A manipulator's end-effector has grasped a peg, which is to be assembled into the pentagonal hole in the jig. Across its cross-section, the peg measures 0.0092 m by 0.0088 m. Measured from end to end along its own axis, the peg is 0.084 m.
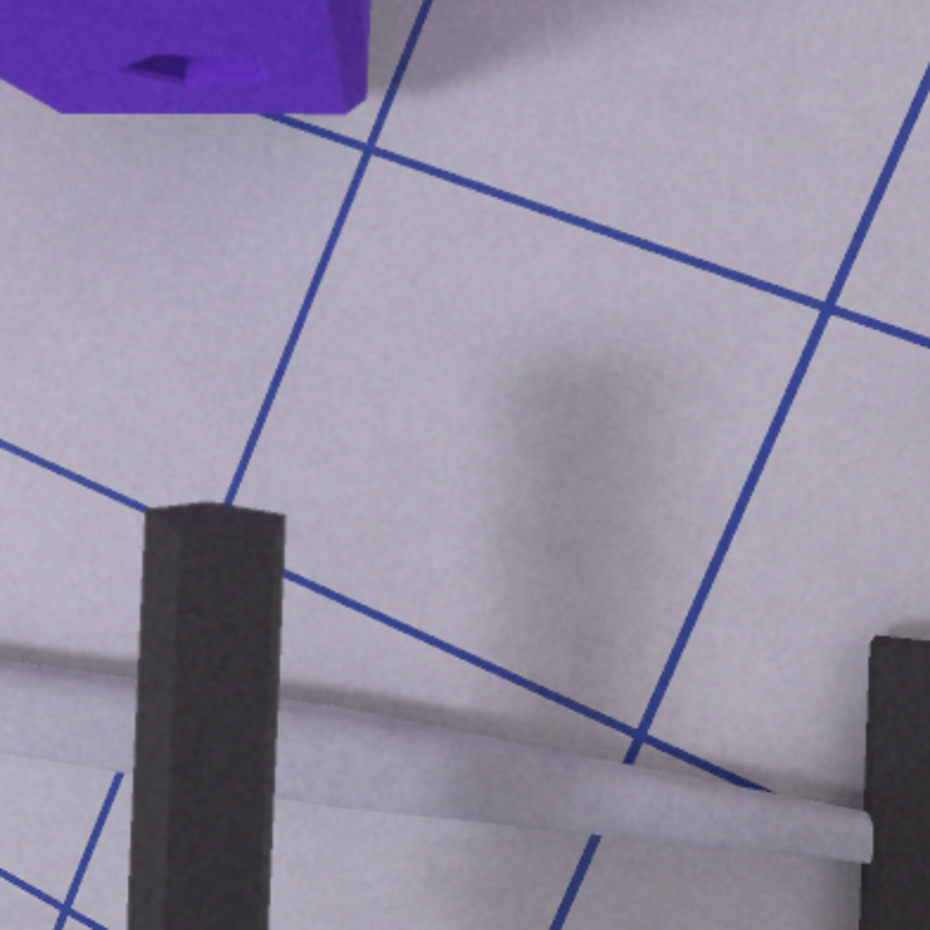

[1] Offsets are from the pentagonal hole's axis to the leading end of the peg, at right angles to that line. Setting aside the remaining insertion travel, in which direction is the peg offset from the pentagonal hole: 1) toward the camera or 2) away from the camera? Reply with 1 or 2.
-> 1

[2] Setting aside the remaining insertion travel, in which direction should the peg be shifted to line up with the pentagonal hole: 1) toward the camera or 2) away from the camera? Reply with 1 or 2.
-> 2

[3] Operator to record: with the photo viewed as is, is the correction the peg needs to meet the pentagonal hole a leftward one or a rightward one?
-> Leftward

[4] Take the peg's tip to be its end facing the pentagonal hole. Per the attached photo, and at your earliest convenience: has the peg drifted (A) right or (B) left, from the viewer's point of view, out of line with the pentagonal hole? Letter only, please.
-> A

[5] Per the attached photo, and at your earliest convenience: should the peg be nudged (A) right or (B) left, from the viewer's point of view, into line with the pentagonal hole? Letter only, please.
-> B
